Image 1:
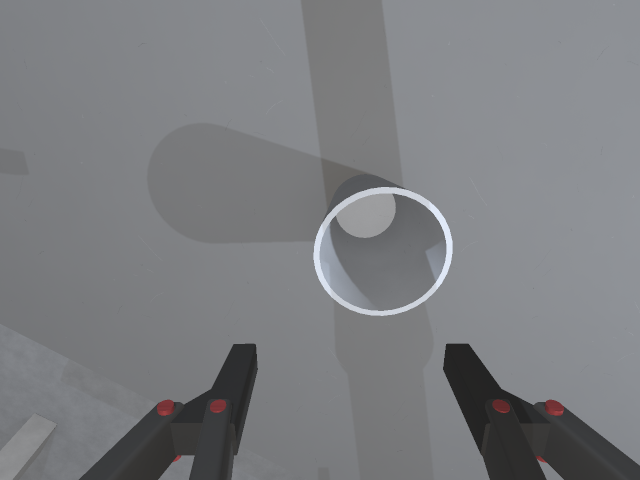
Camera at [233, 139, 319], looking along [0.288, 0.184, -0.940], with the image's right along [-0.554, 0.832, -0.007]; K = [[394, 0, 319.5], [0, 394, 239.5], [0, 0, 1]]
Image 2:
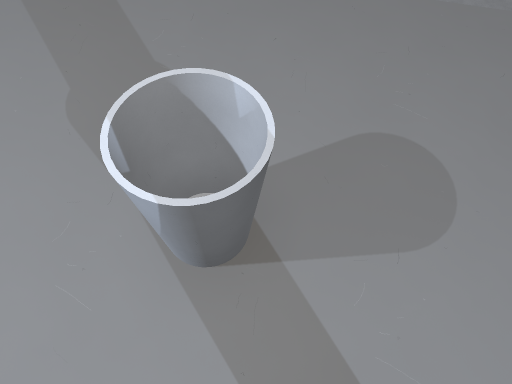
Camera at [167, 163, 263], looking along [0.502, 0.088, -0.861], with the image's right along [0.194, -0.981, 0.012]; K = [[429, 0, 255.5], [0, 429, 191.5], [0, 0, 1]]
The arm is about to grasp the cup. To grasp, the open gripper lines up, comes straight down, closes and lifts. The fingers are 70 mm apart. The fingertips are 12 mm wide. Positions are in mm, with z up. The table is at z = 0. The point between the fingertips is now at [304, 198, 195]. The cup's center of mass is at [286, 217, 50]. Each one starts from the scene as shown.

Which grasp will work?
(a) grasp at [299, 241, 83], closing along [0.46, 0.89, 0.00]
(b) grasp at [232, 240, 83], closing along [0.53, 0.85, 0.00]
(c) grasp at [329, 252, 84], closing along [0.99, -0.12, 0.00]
(a)

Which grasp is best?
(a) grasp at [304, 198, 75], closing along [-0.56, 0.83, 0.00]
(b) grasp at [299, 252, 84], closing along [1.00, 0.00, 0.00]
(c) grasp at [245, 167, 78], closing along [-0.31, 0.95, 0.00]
(a)

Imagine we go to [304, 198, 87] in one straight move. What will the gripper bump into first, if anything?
Nothing

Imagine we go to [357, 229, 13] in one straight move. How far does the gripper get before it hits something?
About 97 mm

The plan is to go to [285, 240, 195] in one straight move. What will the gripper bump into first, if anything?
Nothing

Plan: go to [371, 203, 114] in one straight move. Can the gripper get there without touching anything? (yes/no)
yes
